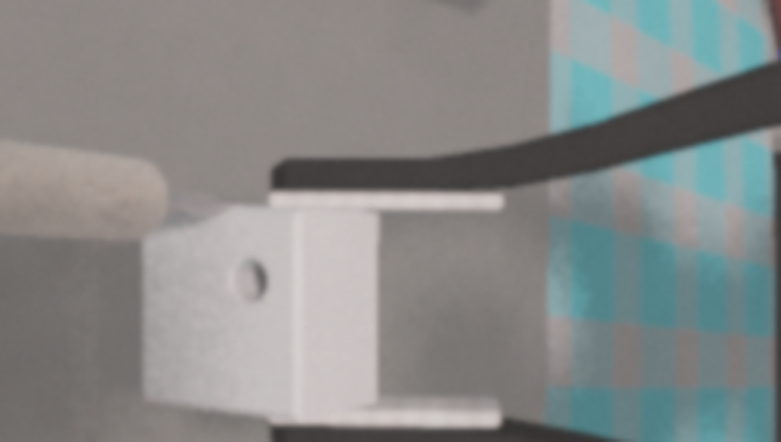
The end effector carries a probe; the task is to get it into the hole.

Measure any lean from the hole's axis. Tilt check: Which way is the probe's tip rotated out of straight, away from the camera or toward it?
The tip is rotated 8° away from the camera.

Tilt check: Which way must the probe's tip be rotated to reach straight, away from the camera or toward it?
The tip must be rotated 8° toward the camera.

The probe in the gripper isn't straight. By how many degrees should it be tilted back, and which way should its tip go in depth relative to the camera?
8°, tip toward the camera

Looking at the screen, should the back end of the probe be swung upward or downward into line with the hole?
downward

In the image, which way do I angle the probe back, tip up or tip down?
Tip up

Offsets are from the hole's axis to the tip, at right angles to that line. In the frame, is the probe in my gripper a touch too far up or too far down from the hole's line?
up
